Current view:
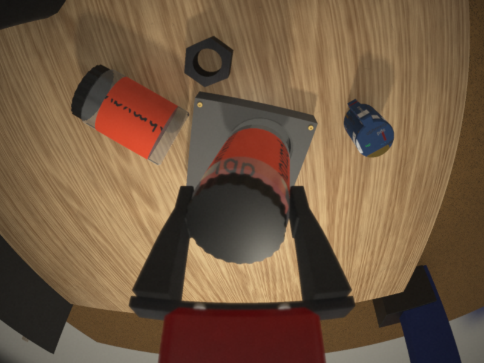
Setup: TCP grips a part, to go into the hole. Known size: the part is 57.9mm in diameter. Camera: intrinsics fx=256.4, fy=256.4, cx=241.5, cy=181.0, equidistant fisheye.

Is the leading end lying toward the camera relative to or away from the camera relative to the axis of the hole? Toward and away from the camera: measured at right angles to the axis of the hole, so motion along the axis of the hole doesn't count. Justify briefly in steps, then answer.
Leading end at [256, 155], hole at [259, 148]
Gap along the axis ≈ 24.1 mm
Pushed straight in, it lands at [256, 142]
Its miss has a component of 6.0 px toward the camera
Scale that way ≈ 0.91 px/mm
Offset = 6.0 / 0.91 = 6.6 mm
Answer: Toward
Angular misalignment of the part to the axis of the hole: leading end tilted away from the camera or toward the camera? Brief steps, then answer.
Leading end at [256, 155]
50 mm back along its center line: [248, 183]
If it were straight, that would be at [256, 192]
The difference has a component of 8.0 px toward the camera
At about 1.12 px/mm, that's 8.0 / 1.12 = 7.1 mm
Its tail end leans asin(7.1 / 50) = 8° that way, so its leading end points away from the camera
Answer: Away
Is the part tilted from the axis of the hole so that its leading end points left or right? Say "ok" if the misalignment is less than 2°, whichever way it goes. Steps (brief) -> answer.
Leading end at [256, 155]
50 mm back along its center line: [248, 183]
If it were straight, that would be at [256, 192]
The difference has a component of 7.8 px left
At about 1.42 px/mm, that's 7.8 / 1.42 = 5.5 mm
Its tail end leans asin(5.5 / 50) = 6° that way, so its leading end points right
Answer: Right
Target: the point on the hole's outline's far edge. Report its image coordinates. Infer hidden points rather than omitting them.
[259, 174]
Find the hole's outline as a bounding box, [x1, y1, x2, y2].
[227, 119, 291, 174]
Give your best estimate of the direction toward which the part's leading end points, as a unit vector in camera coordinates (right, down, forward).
[0.17, -0.47, 0.87]
